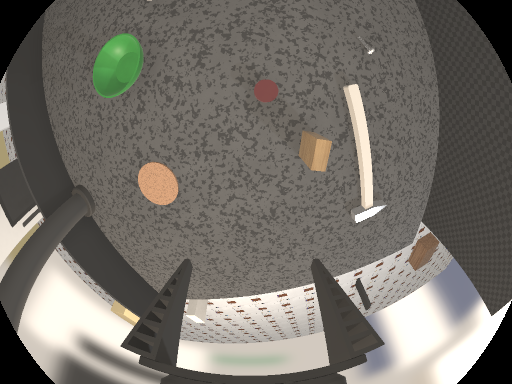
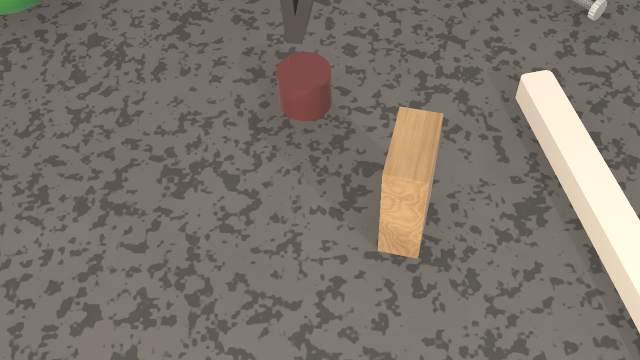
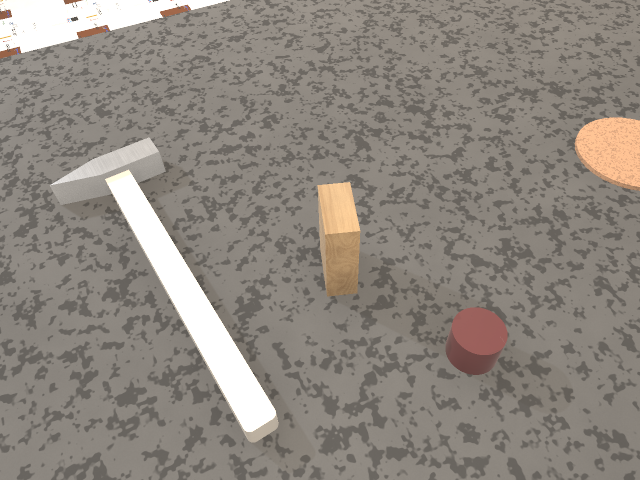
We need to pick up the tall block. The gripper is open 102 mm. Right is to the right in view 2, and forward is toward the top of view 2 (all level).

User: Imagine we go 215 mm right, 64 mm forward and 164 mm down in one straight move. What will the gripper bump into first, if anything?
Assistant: The tall block
